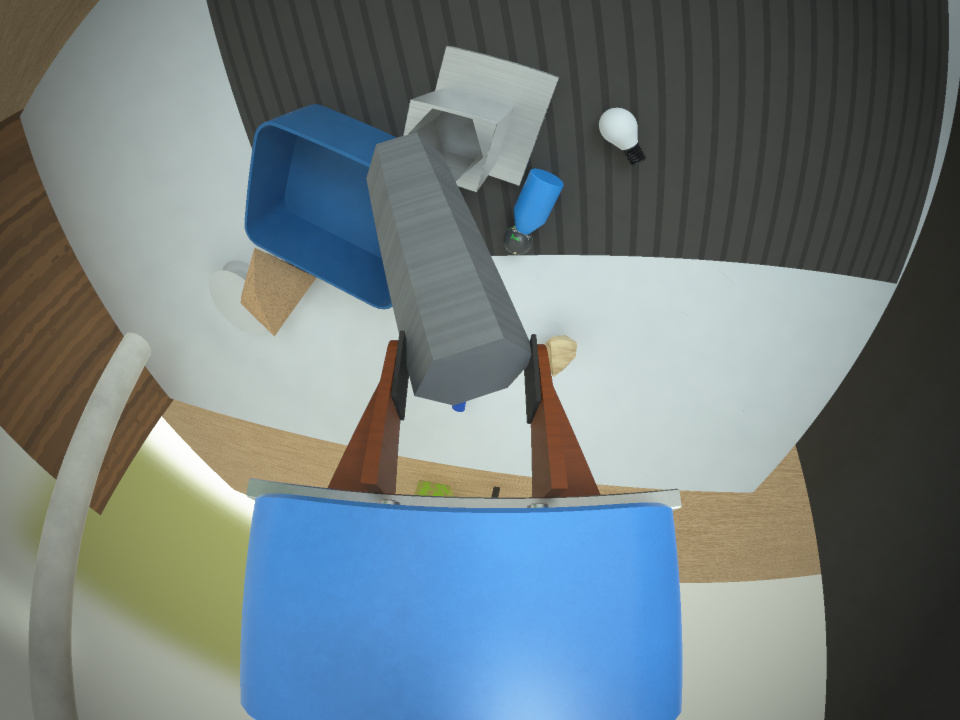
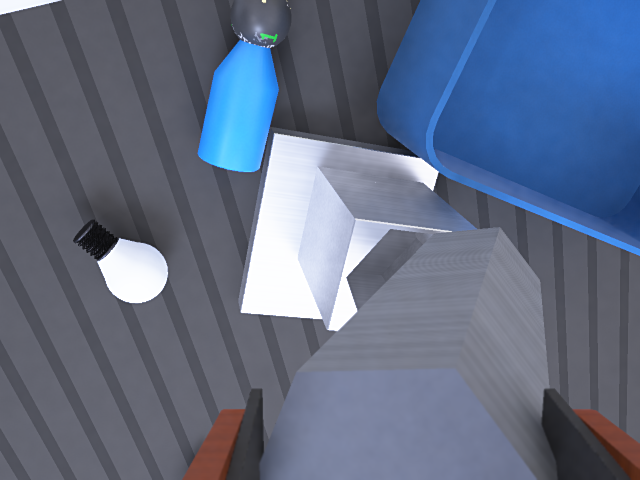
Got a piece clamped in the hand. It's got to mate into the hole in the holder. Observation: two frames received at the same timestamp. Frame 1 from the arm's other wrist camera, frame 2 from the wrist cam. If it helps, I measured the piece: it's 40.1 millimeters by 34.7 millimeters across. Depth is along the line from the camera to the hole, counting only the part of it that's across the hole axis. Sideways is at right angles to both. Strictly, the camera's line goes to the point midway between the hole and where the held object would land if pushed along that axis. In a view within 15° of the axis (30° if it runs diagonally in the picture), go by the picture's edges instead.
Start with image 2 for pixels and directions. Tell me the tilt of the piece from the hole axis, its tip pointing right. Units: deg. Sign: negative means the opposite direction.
14
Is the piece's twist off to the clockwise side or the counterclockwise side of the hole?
counterclockwise
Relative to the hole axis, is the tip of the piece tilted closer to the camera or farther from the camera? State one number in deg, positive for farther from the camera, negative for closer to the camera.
31
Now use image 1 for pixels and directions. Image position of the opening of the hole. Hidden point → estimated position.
(444, 146)
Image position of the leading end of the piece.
(404, 166)
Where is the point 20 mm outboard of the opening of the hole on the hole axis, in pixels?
(431, 155)
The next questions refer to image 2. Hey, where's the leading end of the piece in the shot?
(472, 284)
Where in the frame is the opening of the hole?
(406, 283)
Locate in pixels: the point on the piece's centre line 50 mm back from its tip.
(454, 331)
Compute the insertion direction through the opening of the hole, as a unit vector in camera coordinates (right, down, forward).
[-0.22, -0.40, 0.89]
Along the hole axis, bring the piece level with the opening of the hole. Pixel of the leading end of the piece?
(450, 260)
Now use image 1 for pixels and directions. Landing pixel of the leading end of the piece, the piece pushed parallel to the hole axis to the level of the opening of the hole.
(416, 156)
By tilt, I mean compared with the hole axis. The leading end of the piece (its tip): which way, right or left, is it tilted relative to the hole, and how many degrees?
Left, 29°
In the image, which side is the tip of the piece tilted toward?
Left
